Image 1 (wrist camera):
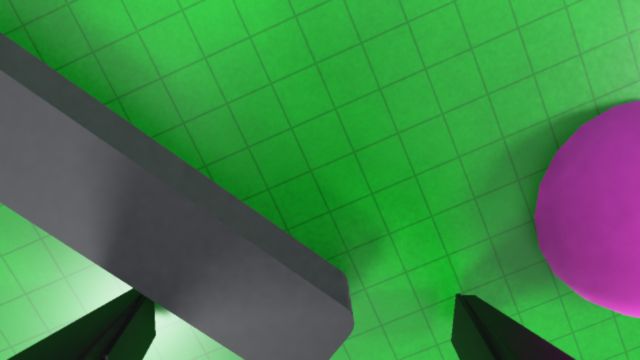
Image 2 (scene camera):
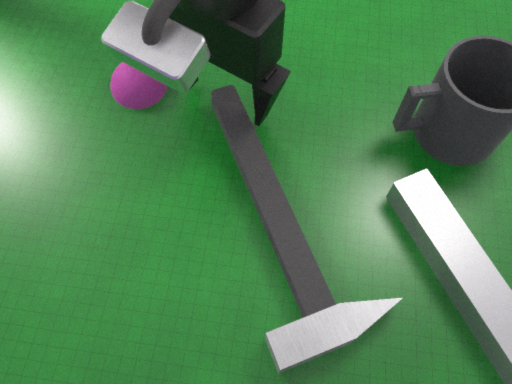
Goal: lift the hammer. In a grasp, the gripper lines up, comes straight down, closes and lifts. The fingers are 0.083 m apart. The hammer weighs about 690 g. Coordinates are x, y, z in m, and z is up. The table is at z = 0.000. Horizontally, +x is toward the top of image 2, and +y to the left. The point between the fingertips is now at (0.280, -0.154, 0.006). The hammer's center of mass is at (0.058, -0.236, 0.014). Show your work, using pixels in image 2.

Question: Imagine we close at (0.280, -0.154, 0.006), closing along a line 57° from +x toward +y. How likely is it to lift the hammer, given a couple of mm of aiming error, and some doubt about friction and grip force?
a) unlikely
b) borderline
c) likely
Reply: Open fingertips: (194, 84) and (258, 119)
Their height above the table: 0.006 m
Way in: clear.
The fingers overlap it by 0.016 m from their tips.
They meet a corner or a slope.
That's too steep for friction to hold.
Answer: a
